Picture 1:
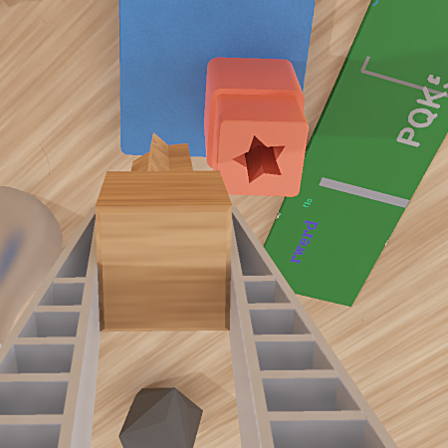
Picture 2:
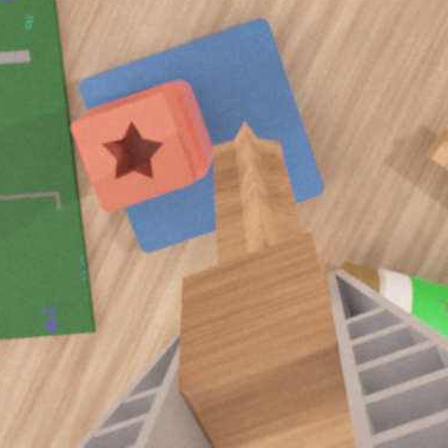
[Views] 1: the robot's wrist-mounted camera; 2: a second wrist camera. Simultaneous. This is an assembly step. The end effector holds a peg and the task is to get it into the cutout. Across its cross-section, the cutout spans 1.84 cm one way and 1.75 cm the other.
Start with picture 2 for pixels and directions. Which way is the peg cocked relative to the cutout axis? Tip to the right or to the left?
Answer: Left
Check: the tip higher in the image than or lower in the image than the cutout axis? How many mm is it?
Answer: Higher, 2.3 mm
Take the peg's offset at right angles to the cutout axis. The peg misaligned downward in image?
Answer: No
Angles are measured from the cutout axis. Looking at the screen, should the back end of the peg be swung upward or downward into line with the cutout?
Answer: upward
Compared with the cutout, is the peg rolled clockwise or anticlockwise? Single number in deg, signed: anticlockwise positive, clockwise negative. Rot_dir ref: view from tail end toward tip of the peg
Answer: +2
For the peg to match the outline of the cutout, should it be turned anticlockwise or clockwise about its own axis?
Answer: Clockwise
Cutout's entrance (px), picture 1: [260, 160]
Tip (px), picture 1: [163, 161]
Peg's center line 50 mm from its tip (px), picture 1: [163, 202]
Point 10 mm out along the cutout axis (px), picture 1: [263, 174]
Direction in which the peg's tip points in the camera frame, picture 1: [-0.02, -0.28, 0.96]
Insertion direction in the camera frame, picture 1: [0.00, -0.54, 0.84]
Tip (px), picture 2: [246, 153]
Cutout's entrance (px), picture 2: [133, 153]
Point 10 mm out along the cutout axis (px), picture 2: [126, 158]
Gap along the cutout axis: 18.7 mm
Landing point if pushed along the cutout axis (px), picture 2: [248, 145]
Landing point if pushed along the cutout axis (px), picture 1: [164, 133]
